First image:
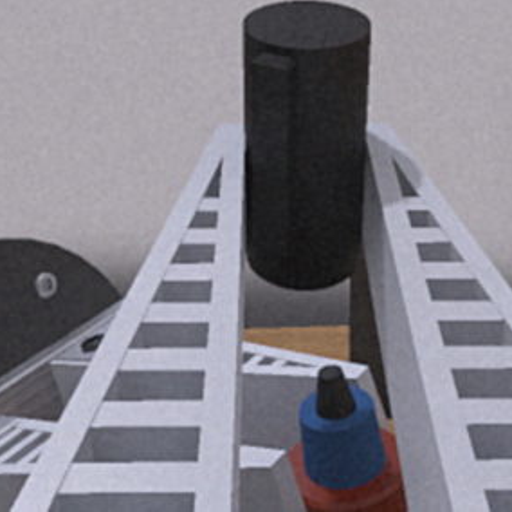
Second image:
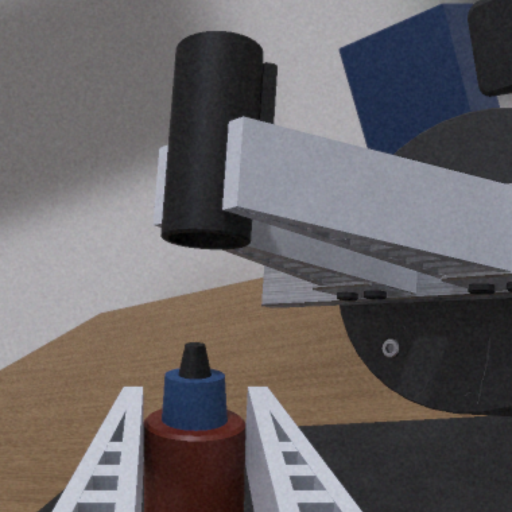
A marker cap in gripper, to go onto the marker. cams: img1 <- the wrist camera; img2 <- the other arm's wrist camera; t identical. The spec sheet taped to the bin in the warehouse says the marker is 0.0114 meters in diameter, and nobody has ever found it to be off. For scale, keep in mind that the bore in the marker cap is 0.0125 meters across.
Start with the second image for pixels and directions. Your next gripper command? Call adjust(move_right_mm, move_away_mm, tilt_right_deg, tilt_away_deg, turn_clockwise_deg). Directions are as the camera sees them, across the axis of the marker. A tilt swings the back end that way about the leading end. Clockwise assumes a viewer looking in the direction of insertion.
adjust(-1.6, -0.2, -4, -15, 0)
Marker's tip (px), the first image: [330, 371]
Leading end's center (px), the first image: [303, 255]
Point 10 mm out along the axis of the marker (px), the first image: [318, 302]
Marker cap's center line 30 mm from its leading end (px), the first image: [306, 41]
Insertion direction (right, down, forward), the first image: [0.16, 0.97, 0.16]
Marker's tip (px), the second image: [195, 344]
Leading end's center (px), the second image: [205, 240]
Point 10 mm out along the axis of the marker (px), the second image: [195, 285]
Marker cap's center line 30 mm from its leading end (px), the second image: [218, 67]
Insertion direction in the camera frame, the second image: [0.00, 0.99, 0.17]
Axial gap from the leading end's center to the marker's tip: 17.5 mm
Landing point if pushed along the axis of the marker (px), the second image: [204, 344]
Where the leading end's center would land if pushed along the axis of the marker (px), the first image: [324, 378]
